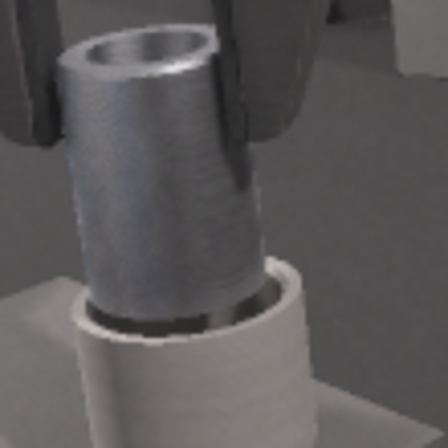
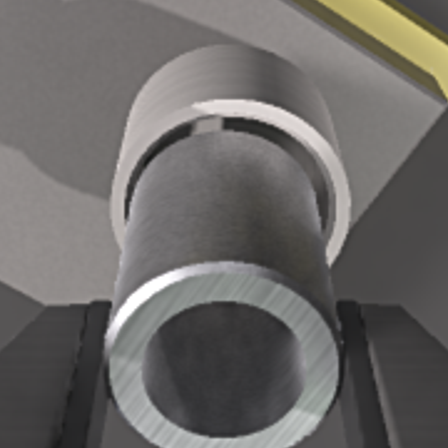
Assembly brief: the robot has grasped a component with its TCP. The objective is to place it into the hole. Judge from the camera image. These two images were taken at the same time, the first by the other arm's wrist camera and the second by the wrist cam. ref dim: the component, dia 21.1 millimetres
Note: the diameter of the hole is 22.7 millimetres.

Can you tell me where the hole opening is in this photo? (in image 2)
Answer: (230, 211)
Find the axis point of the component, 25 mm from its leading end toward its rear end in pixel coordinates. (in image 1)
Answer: (150, 79)
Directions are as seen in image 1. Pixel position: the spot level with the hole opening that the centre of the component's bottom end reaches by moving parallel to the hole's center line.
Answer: (180, 294)
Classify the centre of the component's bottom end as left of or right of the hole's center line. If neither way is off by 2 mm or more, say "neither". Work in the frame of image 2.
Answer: neither
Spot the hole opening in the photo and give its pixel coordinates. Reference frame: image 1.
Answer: (186, 294)
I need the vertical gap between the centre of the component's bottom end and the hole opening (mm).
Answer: 1.4 mm
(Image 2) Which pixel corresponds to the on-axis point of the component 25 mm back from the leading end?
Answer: (224, 346)
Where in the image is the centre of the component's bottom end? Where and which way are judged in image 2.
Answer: (223, 216)
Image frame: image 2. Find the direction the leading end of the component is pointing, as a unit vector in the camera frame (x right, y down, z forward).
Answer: [0.00, -0.38, 0.92]
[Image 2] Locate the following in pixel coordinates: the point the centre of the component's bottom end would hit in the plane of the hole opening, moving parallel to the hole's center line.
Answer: (223, 211)
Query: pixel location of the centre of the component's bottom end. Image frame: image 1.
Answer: (178, 283)
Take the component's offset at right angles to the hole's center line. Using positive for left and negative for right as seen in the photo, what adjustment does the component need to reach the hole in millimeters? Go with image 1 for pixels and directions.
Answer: -0.7 mm
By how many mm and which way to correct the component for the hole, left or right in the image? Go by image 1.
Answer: 0.7 mm right
